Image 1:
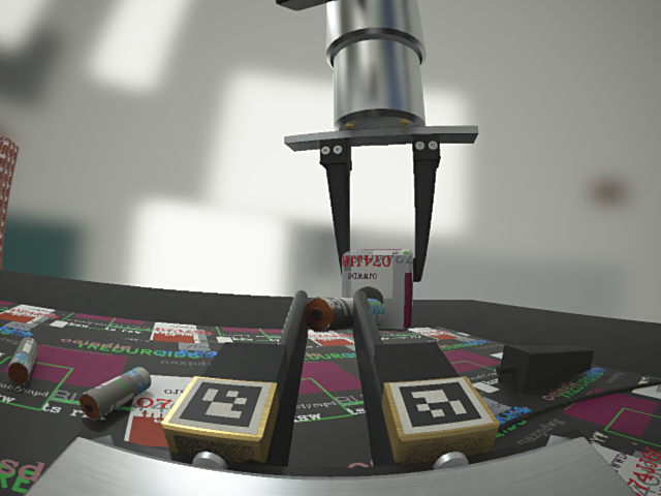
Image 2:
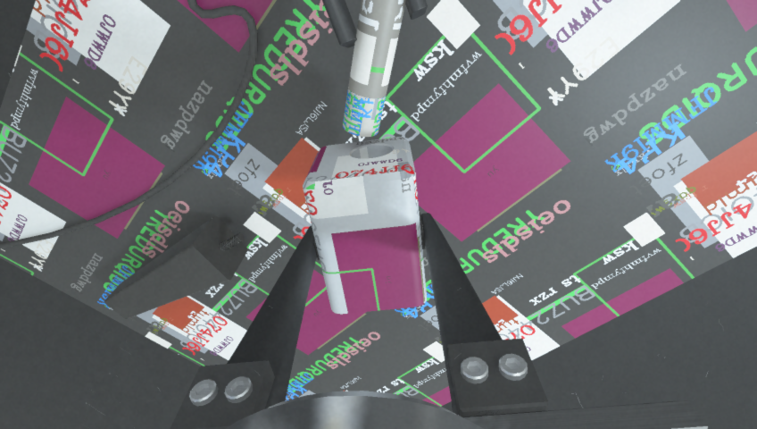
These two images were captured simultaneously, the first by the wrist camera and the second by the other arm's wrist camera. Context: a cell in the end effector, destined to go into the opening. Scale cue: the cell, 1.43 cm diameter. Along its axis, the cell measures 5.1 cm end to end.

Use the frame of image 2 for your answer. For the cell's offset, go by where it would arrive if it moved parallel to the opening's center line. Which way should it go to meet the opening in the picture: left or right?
Right
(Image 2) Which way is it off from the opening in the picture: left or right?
Left
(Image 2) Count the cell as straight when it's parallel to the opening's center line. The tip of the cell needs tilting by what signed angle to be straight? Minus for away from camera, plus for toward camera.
+12°
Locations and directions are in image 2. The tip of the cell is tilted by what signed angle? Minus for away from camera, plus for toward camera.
-12°
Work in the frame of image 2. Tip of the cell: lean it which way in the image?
Right
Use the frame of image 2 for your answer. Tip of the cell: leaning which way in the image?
Left
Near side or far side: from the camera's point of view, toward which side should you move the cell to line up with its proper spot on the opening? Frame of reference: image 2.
Near side
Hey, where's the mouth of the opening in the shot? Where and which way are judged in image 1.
(368, 302)
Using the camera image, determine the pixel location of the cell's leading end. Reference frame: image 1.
(372, 312)
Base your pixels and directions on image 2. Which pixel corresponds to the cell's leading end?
(360, 128)
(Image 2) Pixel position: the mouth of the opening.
(371, 150)
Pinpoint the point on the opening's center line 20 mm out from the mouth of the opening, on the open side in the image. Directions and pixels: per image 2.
(364, 99)
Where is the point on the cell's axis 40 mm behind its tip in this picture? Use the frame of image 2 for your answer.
(380, 20)
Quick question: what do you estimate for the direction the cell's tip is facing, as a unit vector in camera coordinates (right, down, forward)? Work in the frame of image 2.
[-0.19, 0.78, 0.60]
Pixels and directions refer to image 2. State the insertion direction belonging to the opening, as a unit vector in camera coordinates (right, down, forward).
[0.13, 0.88, 0.45]
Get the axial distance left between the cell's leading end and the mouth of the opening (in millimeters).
8 mm
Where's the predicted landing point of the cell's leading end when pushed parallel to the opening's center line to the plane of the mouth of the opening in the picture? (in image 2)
(363, 148)
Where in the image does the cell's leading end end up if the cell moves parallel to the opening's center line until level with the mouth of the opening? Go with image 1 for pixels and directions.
(374, 309)
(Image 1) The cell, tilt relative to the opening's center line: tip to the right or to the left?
right
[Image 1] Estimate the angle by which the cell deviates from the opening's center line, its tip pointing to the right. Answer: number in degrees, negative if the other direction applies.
19
